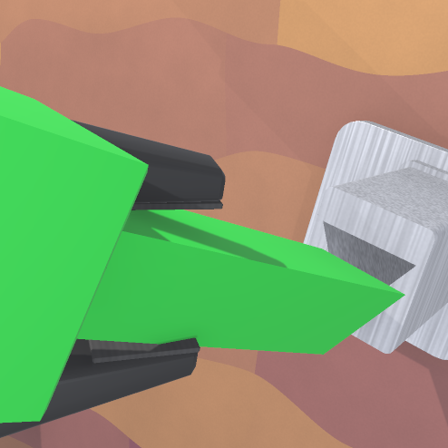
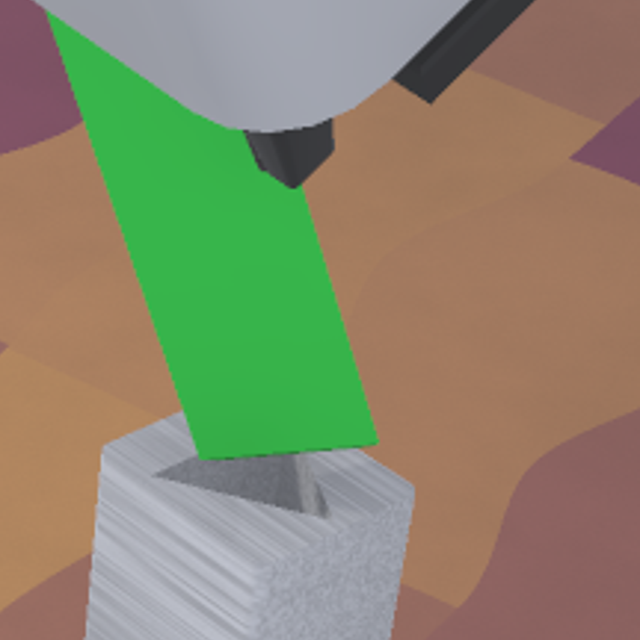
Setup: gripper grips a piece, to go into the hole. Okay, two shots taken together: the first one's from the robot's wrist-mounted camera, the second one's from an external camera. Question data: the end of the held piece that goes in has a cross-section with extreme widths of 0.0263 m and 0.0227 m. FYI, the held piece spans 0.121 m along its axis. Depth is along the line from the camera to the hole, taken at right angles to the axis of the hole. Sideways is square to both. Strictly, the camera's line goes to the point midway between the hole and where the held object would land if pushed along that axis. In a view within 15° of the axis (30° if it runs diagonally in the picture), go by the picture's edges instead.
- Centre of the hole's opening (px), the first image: (358, 269)
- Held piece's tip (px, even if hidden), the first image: (351, 299)
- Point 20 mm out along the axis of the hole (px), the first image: (321, 289)
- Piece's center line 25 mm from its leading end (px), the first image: (289, 287)
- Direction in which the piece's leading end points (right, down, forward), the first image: [0.65, 0.24, 0.72]
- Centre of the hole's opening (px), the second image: (257, 469)
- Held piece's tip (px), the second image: (303, 427)
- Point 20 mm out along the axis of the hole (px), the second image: (273, 351)
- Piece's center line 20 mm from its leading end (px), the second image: (265, 308)
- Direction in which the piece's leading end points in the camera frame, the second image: [0.34, 0.78, 0.53]
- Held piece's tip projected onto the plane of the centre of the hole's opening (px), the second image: (296, 475)
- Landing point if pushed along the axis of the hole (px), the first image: (365, 290)

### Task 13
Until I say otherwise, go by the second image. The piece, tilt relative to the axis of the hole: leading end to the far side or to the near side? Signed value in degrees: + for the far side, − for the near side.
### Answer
0

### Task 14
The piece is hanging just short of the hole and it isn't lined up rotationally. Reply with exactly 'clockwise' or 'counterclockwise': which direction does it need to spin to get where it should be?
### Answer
clockwise
